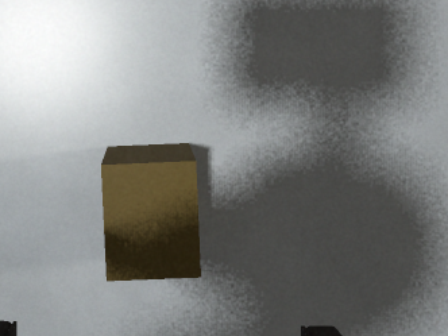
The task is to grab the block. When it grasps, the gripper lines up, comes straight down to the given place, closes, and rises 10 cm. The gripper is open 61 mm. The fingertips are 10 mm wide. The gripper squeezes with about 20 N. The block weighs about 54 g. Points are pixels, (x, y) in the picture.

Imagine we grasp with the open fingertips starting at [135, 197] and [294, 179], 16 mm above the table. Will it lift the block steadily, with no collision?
No.
